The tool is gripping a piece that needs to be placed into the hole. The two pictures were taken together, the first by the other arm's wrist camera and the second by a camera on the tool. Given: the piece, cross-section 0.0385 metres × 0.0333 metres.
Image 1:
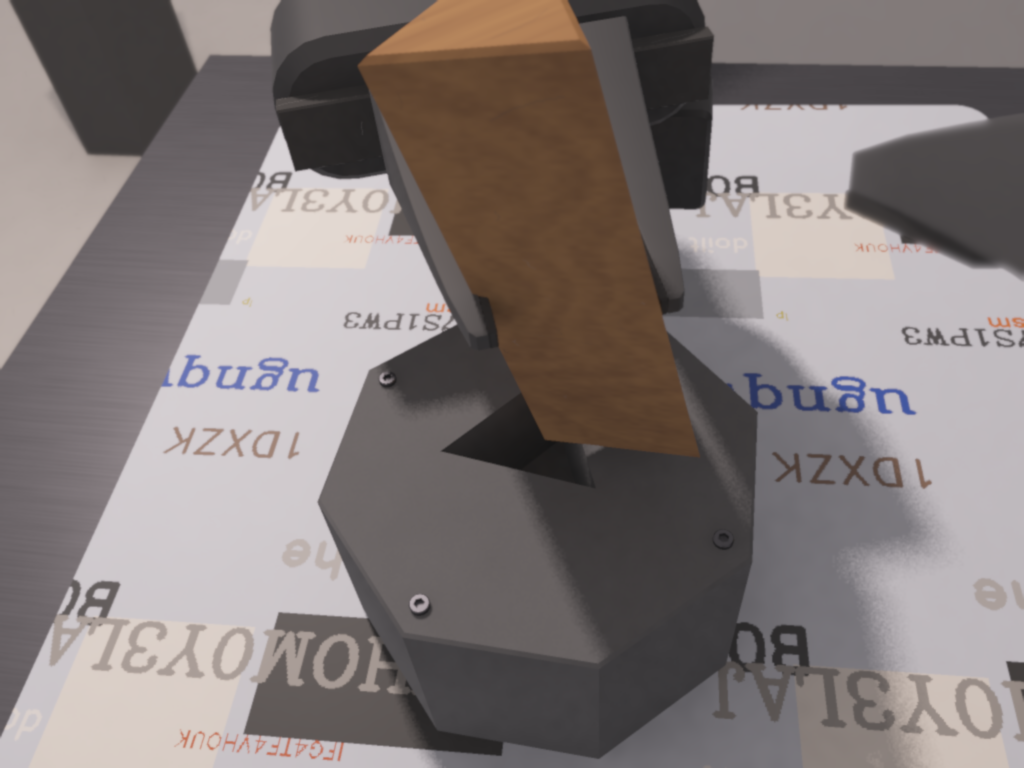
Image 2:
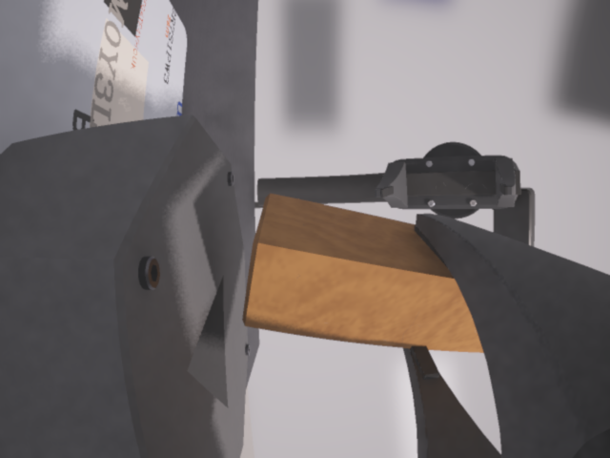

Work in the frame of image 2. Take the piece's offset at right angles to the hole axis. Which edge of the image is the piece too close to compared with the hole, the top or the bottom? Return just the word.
top

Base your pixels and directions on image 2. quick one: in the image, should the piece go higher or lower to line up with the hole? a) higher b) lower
b

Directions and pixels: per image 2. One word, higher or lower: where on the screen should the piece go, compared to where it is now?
lower

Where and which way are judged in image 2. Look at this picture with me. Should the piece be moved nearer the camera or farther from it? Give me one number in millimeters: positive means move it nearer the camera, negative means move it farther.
-6 mm

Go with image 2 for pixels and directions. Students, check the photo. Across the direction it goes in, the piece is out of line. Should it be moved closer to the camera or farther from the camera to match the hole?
Farther

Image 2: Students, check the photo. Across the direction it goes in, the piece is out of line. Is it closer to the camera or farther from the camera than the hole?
Closer

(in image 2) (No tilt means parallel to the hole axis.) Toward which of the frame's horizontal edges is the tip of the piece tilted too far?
Toward the top edge

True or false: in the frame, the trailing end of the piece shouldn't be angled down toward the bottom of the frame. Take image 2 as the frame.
True

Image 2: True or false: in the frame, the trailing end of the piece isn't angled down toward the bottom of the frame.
False

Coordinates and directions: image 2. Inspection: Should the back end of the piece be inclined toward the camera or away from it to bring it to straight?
The back end should be inclined 7° toward the camera.

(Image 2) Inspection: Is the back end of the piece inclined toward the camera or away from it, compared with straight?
The back end is inclined 7° away from the camera.

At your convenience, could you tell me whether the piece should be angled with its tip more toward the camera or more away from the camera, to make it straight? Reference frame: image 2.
Away
